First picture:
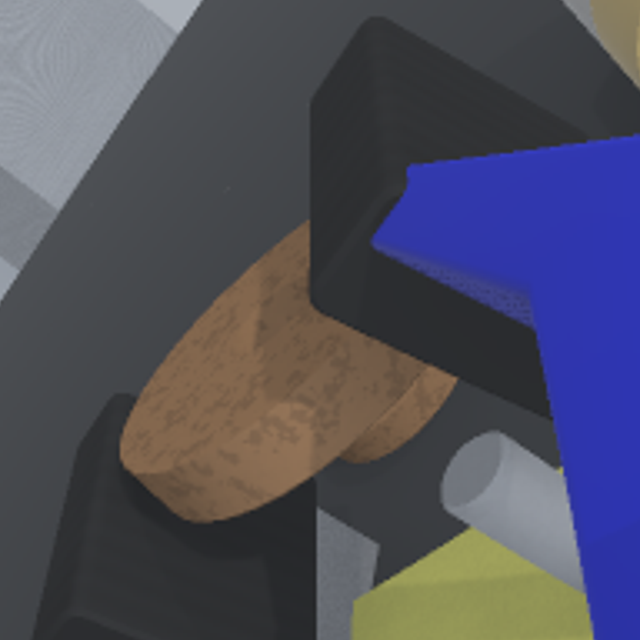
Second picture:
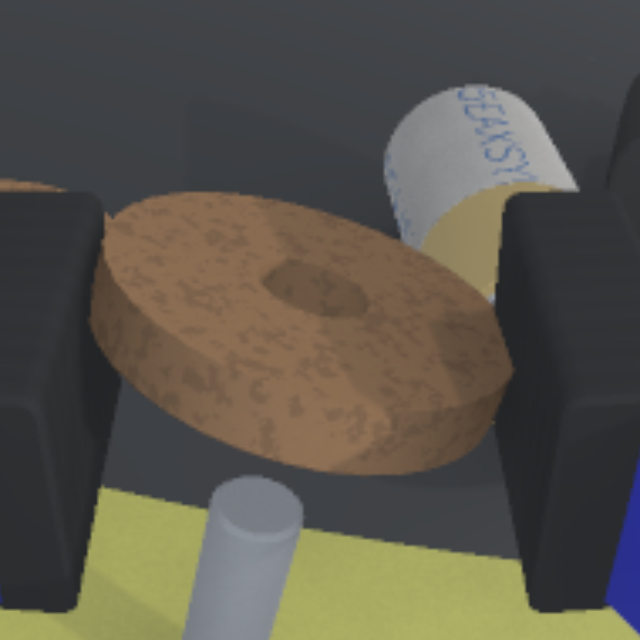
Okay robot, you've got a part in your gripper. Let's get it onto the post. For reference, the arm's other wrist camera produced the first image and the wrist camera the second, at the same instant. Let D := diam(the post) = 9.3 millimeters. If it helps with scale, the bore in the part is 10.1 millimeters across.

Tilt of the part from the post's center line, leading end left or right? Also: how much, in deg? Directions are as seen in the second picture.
left, 5°
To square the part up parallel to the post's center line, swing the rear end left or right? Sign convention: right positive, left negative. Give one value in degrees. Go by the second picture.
-5
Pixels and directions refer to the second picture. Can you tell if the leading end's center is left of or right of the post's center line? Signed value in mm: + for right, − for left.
-0.3
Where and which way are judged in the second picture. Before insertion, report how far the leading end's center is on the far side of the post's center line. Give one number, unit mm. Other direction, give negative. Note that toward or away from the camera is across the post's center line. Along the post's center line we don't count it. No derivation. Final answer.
0.7
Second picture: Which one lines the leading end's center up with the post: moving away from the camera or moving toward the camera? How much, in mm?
toward, 0.7 mm
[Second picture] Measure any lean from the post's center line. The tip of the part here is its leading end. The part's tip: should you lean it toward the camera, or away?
away
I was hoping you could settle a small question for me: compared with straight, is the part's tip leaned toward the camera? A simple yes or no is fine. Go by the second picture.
Yes
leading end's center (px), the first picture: x=319, y=364
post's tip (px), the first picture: x=471, y=469
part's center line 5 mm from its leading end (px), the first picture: x=282, y=326
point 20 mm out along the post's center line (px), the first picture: x=315, y=364
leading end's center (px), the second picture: x=292, y=349
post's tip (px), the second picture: x=258, y=504
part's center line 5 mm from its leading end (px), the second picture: x=309, y=302
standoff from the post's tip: 19.4 mm
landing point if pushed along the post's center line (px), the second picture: x=257, y=499
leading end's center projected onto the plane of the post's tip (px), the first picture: x=469, y=466
